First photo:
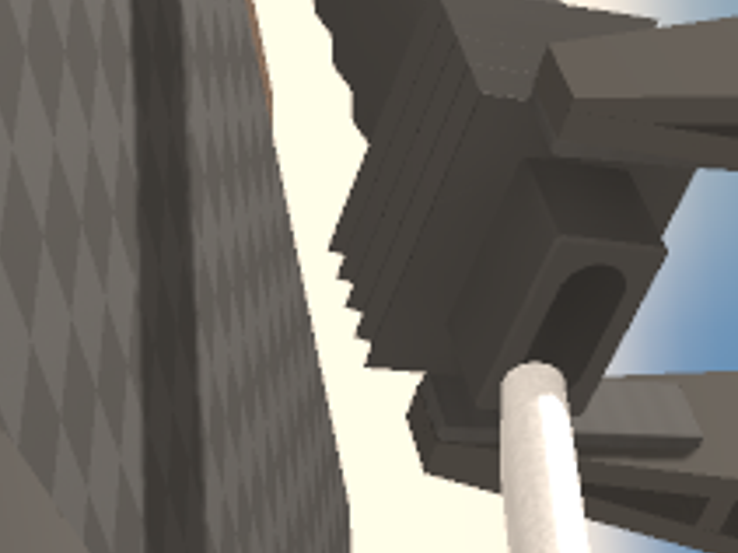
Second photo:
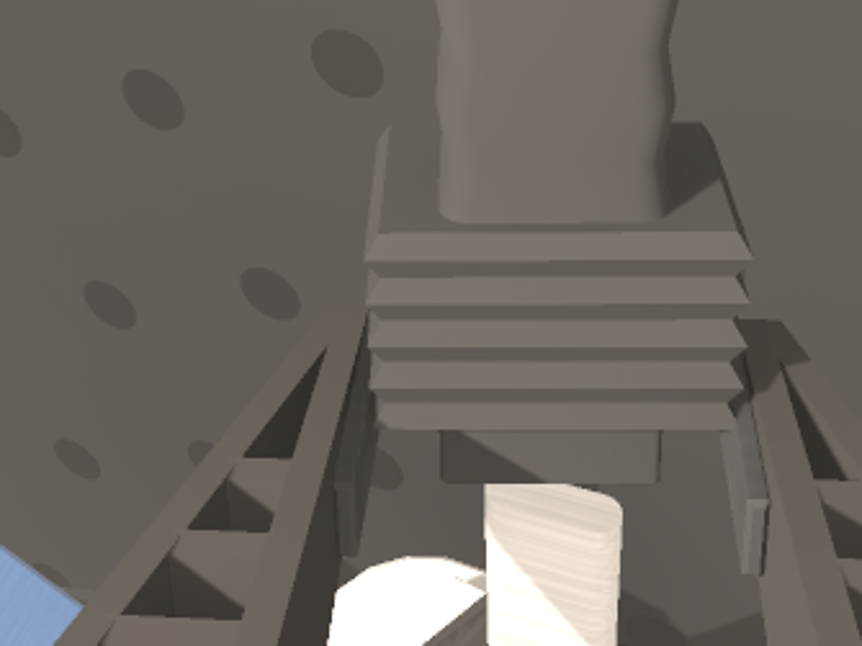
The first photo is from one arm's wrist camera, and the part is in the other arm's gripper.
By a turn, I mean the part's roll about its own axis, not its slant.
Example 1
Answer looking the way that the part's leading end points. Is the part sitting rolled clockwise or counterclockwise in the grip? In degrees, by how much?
Counterclockwise, 3°
